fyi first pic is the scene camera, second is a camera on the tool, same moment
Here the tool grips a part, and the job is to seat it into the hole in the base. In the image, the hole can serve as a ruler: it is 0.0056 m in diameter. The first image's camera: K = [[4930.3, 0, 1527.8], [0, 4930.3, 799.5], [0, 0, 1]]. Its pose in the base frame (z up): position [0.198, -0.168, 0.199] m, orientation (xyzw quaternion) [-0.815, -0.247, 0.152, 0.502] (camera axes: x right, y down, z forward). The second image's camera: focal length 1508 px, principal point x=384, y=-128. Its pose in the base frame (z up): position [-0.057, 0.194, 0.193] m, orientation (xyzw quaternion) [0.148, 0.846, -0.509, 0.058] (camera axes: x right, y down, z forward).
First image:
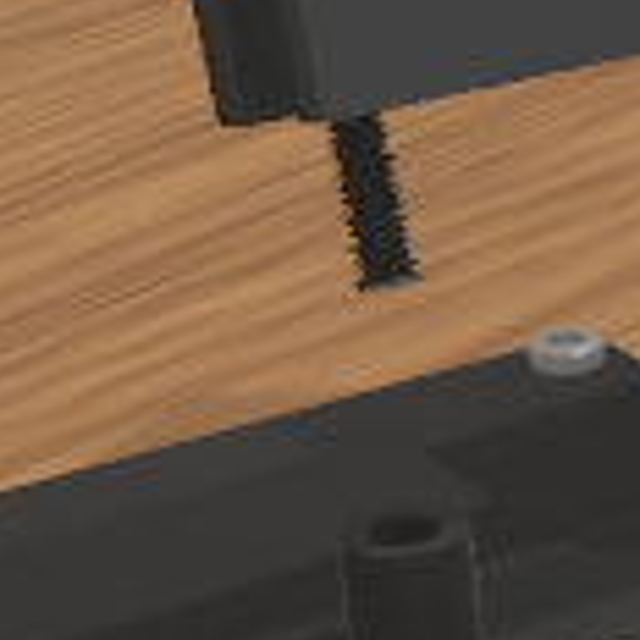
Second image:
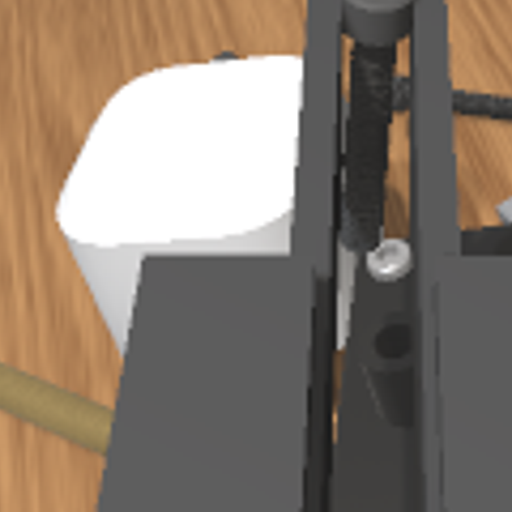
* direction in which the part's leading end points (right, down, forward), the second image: [-0.06, 0.84, 0.55]
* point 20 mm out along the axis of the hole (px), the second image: x=352, y=220
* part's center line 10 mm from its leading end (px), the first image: x=359, y=144
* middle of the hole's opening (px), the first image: x=403, y=530
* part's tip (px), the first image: x=389, y=285
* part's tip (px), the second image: x=360, y=239
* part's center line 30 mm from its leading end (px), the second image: x=374, y=37

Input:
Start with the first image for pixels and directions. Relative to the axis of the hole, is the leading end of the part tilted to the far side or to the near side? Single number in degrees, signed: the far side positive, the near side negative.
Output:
-17

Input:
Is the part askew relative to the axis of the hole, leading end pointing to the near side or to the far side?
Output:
near side
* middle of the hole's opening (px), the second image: x=395, y=341
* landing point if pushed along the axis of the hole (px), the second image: x=399, y=349

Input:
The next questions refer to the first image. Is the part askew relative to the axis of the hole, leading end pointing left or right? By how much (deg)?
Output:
right, 6°

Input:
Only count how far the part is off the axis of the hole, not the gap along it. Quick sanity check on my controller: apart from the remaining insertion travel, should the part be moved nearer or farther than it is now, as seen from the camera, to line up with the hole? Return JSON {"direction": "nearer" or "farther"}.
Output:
{"direction": "nearer"}

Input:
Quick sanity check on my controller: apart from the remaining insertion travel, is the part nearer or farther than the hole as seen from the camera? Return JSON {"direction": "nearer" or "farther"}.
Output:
{"direction": "farther"}
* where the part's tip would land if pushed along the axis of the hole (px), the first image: x=416, y=523
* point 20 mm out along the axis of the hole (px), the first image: x=374, y=268

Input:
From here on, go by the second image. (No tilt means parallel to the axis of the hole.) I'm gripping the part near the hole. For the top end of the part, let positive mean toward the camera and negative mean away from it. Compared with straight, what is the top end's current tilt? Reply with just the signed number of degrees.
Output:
8
